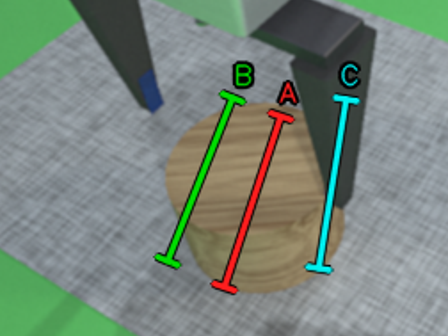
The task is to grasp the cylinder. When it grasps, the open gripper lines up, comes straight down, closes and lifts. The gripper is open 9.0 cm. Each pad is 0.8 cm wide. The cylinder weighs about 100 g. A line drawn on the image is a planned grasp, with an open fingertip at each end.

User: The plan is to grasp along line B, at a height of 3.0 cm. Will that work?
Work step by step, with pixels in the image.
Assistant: Open fingertips: [167, 261] and [232, 97]
Way in: clear.
The fingers overlap it by 1.4 cm from their tips.
They meet a corner or a slope.
That's too steep for friction to hold.
Answer: No.
